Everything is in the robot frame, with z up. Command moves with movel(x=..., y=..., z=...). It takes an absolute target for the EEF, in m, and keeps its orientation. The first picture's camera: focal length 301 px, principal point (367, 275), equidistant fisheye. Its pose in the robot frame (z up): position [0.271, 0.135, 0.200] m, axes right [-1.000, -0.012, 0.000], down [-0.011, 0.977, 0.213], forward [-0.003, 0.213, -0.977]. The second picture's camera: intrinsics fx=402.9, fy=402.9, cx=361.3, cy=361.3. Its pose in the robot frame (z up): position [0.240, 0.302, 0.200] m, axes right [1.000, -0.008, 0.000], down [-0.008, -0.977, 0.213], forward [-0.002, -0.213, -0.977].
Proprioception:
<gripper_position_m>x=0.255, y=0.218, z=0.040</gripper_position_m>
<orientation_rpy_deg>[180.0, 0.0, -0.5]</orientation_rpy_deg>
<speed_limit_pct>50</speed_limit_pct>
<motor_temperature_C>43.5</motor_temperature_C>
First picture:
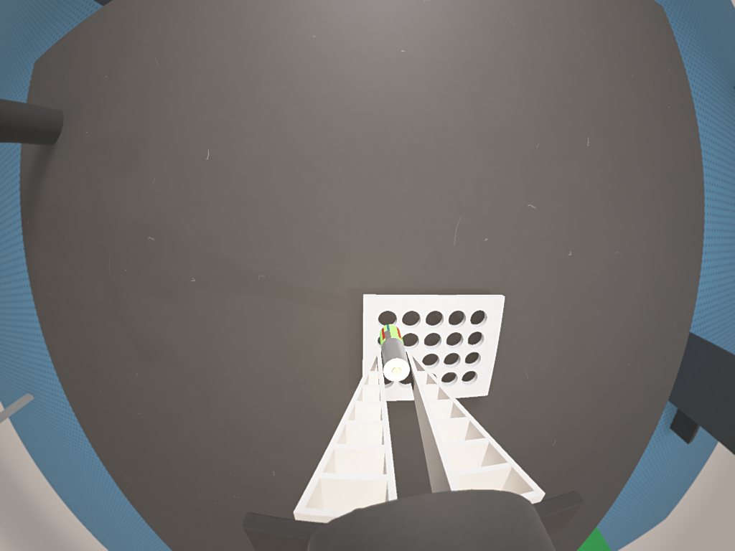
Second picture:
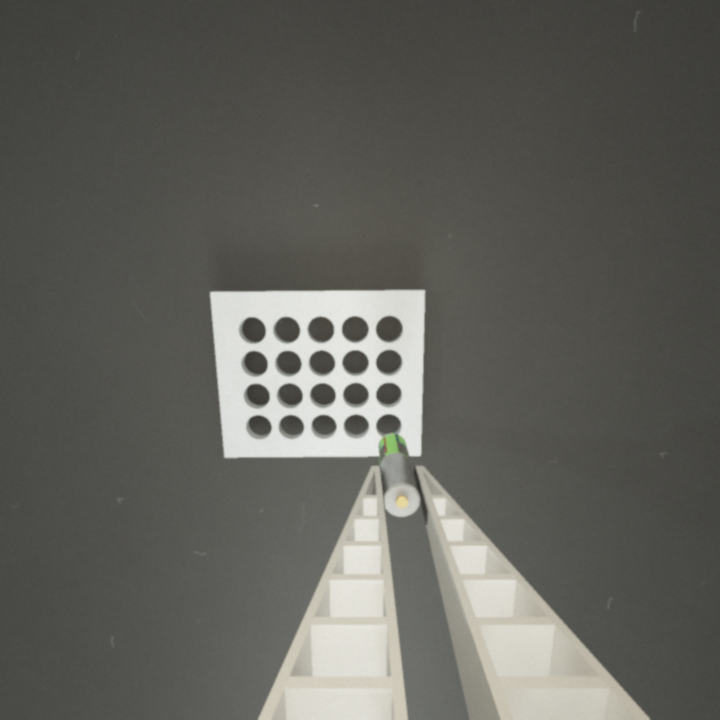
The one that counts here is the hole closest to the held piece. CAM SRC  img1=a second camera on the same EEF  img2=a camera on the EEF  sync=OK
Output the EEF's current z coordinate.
0.040
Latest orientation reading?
[180.0, 0.0, -0.5]
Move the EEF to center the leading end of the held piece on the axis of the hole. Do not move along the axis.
movel(x=0.255, y=0.218, z=0.040)
